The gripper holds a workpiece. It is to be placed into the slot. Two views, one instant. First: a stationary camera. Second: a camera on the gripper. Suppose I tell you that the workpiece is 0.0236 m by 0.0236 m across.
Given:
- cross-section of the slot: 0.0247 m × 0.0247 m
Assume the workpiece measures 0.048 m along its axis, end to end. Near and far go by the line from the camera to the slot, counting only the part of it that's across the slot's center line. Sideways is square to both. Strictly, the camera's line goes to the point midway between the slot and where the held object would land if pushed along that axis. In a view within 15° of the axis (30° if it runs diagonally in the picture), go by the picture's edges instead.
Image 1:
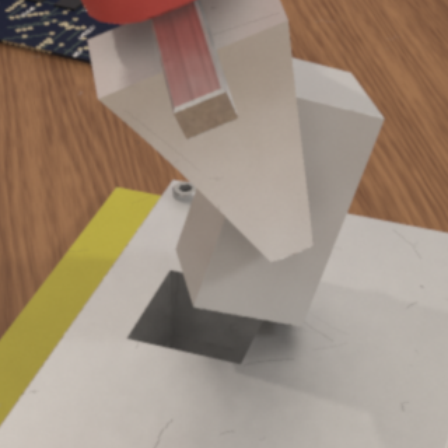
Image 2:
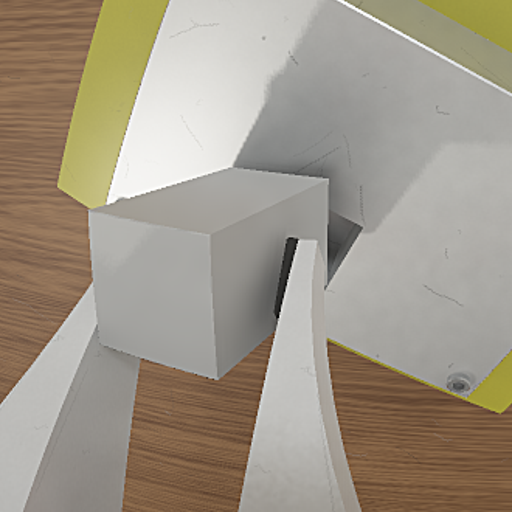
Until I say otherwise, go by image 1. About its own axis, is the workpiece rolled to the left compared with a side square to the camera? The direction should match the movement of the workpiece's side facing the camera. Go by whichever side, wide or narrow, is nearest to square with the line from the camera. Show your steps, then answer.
Across its tip, its midline runs from (183, 277) to (288, 297)
Square to the camera, that would run from (184, 268) to (289, 307)
So it's rolled about 21° to the right
=> no
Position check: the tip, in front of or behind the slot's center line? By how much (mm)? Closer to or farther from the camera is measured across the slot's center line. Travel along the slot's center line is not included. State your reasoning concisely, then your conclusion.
Image 1: tip at (236, 287), slot at (203, 314)
Image 2: tip at (278, 225), slot at (293, 239)
Let g be the gap along the axis, d the offset away from image 1's camera, and s the offset to the right in image 1
s ≈ 7.0 mm
In image 1 it looks 5.6 mm out along the axis: 0.78 g + 0.63 d - 0.01 s = 5.6
In image 2 it looks -4.4 mm across the axis (right is positive): -0.95 d - 0.3 s = -4.4
Solving: g = 5.3 mm, d = 2.4 mm
=> 2.4 mm behind
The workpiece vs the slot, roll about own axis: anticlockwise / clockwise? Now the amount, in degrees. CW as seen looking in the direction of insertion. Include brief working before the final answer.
Across its tip, its midline runs from (183, 277) to (288, 297)
Matched to the slot, that would run from (186, 265) to (288, 310)
So it's rolled about 29° anticlockwise
=> 29 deg anticlockwise
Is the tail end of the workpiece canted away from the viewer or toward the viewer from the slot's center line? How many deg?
10 deg away
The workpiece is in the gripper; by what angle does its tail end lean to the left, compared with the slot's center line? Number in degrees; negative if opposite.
-18
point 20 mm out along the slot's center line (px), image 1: (203, 237)
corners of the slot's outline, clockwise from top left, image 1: (170, 269), (277, 292), (240, 364), (126, 338)
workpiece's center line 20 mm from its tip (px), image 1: (267, 205)
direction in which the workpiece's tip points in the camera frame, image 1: [-0.33, 0.87, 0.37]
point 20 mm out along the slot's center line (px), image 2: (267, 293)
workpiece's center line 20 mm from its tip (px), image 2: (233, 249)
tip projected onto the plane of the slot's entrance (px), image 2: (284, 212)
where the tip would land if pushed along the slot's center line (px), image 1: (236, 307)
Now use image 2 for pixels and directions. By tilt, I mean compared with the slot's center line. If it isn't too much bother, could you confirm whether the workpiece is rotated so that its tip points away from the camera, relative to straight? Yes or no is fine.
Yes
